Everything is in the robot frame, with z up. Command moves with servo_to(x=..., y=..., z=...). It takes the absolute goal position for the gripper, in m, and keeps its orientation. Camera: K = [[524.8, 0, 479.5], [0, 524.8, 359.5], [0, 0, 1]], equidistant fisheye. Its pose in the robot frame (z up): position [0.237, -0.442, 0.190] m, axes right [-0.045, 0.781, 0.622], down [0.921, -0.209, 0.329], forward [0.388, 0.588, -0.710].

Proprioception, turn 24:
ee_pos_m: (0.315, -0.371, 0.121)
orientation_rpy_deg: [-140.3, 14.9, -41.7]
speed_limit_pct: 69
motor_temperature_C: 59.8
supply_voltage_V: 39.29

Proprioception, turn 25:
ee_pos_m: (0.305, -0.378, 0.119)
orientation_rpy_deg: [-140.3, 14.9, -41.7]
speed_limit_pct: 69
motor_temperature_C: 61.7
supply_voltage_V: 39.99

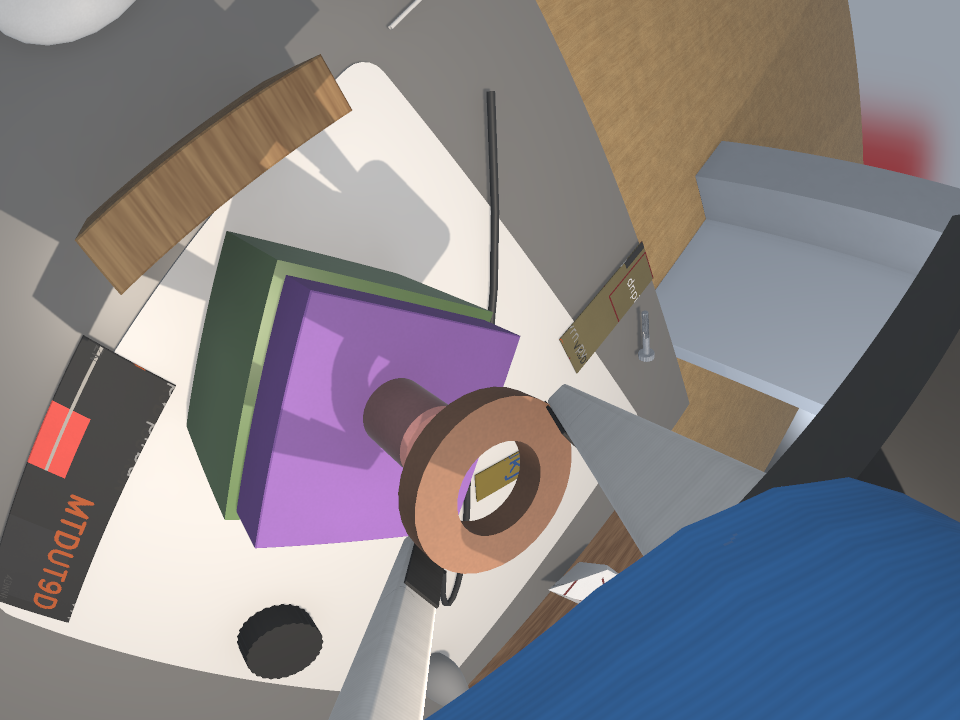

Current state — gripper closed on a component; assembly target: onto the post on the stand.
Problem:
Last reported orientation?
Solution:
[-140.3, 14.9, -41.7]
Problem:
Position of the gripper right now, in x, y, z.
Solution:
(0.305, -0.378, 0.119)
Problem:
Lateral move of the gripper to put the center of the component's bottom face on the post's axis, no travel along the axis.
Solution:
servo_to(x=0.306, y=-0.378, z=0.119)
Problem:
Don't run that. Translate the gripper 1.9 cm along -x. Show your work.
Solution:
Now at (0.305, -0.378, 0.119)
Move by (-0.019, 0.000, 0.000)
x: 0.305 - 0.019 = 0.286
y: -0.378 + 0.000 = -0.378
z: 0.119 + 0.000 = 0.119
Answer: servo_to(x=0.286, y=-0.378, z=0.119)
